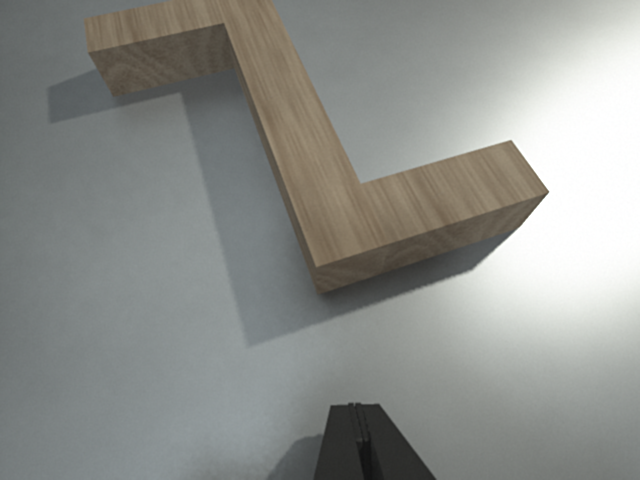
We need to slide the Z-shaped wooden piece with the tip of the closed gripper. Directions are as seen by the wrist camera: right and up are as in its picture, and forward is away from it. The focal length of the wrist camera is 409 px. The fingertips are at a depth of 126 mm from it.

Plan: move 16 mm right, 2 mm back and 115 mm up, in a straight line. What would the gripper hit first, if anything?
Nothing

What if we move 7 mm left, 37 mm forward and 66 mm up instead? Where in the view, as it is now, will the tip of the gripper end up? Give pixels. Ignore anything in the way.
(329, 219)
